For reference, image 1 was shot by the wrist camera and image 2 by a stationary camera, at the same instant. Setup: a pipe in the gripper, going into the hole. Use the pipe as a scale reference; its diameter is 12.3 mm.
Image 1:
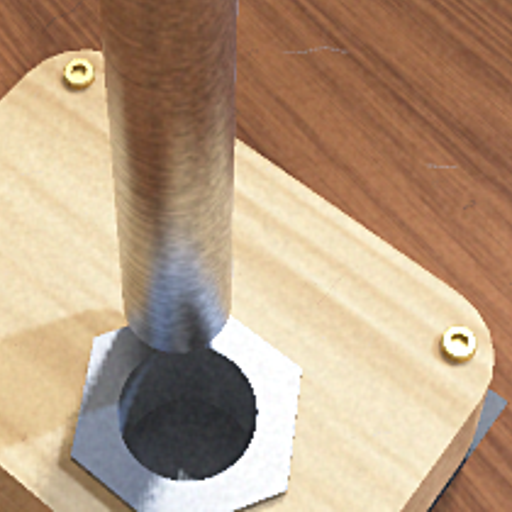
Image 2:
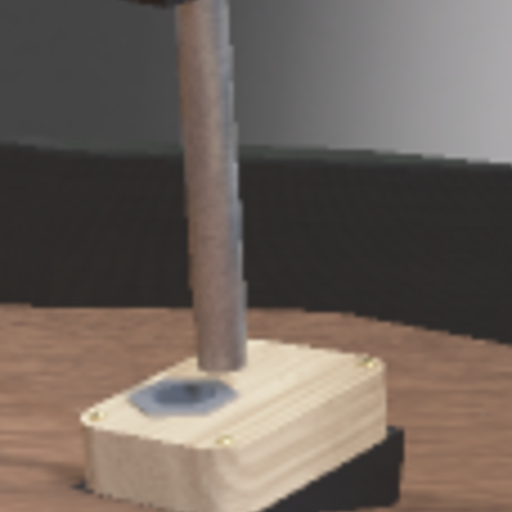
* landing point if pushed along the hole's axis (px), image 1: (177, 326)
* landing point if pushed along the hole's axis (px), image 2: (224, 390)

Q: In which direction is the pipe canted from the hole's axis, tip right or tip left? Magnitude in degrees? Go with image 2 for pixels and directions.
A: left, 1 degree
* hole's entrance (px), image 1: (187, 411)
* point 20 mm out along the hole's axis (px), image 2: (177, 319)
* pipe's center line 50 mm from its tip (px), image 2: (210, 171)
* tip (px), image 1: (177, 301)
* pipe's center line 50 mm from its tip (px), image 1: (169, 50)
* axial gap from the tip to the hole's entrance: 6.6 mm
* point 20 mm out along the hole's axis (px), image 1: (187, 333)
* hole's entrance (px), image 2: (183, 395)
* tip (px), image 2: (222, 365)
